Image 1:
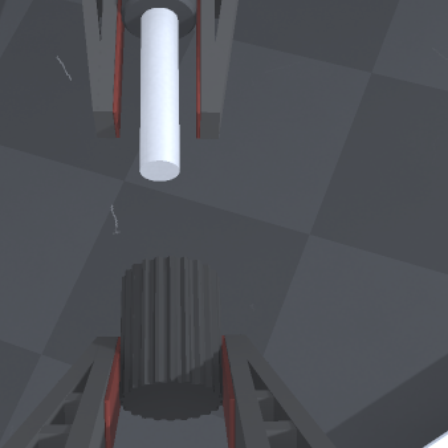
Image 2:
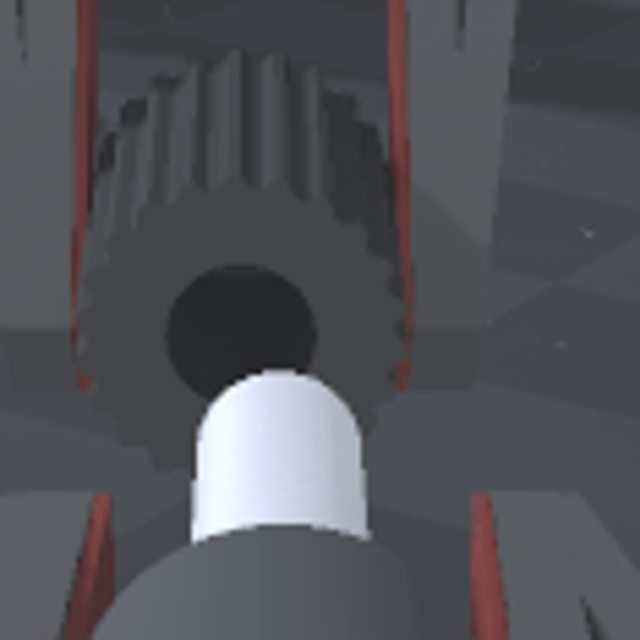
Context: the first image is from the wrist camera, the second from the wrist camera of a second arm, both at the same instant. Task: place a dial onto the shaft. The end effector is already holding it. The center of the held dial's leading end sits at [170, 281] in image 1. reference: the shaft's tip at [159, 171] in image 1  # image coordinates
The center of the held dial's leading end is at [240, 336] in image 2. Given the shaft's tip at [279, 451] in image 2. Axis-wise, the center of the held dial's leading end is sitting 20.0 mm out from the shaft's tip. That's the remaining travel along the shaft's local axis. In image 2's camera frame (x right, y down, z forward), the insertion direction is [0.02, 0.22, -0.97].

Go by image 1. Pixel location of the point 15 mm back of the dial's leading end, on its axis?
[171, 367]

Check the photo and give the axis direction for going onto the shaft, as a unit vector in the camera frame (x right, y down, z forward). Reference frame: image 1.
[-0.02, -0.92, 0.39]

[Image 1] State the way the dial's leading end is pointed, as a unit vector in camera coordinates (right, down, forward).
[-0.02, -0.87, 0.49]

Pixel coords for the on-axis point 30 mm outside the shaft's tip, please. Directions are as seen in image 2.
[277, 279]

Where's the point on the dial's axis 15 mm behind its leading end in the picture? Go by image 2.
[242, 230]

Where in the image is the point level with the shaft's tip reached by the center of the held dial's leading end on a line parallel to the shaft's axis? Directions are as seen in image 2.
[237, 458]

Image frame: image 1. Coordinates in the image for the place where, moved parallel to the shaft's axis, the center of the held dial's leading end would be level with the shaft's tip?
[170, 171]

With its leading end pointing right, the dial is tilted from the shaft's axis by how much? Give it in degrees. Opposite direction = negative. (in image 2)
0

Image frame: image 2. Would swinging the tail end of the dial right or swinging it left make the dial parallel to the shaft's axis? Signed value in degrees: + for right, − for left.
0

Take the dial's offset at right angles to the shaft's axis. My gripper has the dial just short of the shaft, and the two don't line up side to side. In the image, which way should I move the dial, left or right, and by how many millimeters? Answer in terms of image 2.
Right, 2 mm

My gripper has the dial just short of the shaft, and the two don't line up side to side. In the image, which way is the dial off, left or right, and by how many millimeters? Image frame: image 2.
Left, 2 mm

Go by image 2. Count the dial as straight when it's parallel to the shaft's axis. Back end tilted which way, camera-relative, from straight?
Toward the camera.

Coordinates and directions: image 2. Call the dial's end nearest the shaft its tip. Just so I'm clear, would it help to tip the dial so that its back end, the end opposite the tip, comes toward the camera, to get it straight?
No
